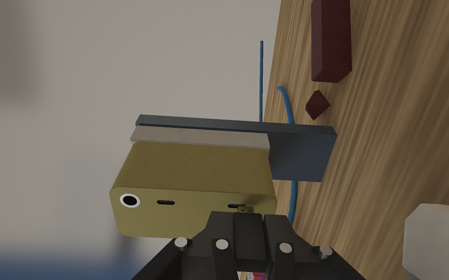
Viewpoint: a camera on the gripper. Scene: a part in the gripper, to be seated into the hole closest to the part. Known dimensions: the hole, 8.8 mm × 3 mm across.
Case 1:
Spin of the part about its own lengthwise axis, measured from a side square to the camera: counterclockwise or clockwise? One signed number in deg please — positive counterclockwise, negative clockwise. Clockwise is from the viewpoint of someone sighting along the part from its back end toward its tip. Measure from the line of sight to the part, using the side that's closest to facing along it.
-10
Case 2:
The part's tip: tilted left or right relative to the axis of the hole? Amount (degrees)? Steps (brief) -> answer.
Tip at [245, 208]
30 mm back along its center line: [250, 261]
If it were straight, that would be at [249, 265]
The difference has a component of 0.4 px right
At about 2.54 px/mm, that's 0.4 / 2.54 = 0.2 mm
Its back end leans asin(0.2 / 30) = 0° that way
Answer: 0°
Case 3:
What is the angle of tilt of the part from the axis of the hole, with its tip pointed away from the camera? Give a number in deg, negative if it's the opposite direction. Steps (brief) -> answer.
If it were straight, the part would be seen about 48° from end-on
It's seen about 43° from end-on
Its back end leans 48 - 43 = 5° closer to the camera, so its tip points farther from the camera
Answer: 5
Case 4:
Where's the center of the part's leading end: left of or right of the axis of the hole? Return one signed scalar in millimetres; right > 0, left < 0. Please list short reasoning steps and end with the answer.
Tip at [245, 208], hole at [236, 206]
Gap along the axis ≈ 1.1 mm
Pushed straight in, it lands at [245, 206]
Its miss has a component of 9.0 px right
Scale that way ≈ 2.04 px/mm
Offset = 9.0 / 2.04 = 4.4 mm
Answer: 4.4
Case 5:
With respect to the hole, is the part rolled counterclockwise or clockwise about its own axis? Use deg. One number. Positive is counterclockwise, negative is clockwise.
0
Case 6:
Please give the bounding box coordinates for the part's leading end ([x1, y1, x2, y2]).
[237, 205, 254, 210]
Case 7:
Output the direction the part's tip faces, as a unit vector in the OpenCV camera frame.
[0.01, -0.48, 0.88]
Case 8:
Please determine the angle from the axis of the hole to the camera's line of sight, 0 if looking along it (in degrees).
47
